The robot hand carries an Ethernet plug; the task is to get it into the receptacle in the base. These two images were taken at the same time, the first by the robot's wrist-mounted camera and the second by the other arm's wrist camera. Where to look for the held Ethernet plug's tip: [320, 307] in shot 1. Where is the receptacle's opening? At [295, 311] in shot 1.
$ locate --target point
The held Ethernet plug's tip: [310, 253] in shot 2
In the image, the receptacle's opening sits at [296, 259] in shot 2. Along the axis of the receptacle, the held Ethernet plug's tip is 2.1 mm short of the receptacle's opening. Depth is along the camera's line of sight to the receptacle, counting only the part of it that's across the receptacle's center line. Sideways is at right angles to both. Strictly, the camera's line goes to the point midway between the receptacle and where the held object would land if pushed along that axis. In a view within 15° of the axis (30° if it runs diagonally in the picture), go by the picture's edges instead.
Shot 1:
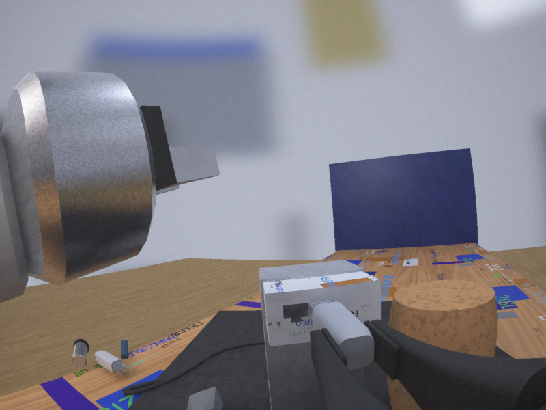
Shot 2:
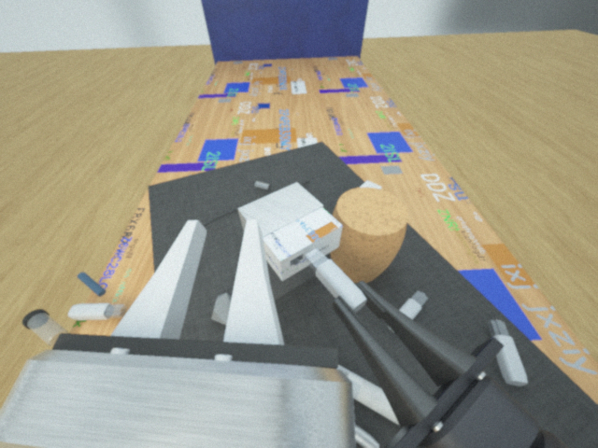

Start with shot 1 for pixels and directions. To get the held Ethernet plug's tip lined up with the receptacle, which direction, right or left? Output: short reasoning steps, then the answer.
Tip at [320, 307], receptacle at [295, 311]
Gap along the axis ≈ 2.1 mm
Pushed straight in, it lands at [319, 306]
Its miss has a component of 22.5 px right
Scale that way ≈ 2.07 px/mm
Offset = 22.5 / 2.07 = 10.9 mm
So: left
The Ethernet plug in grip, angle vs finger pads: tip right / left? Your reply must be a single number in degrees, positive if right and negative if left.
0
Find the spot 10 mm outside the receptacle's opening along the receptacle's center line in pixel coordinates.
[299, 317]
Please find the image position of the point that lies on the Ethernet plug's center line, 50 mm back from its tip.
[354, 350]
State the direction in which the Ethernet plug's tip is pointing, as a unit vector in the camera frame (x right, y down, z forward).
[-0.08, 0.04, 1.00]
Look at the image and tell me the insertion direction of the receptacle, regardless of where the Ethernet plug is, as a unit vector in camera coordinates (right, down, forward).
[-0.08, 0.04, 1.00]
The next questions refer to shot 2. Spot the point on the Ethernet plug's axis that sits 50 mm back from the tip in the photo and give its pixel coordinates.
[357, 304]
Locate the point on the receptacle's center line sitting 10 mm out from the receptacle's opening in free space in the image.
[304, 269]
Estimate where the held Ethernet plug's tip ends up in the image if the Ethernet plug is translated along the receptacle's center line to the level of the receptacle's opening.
[309, 251]
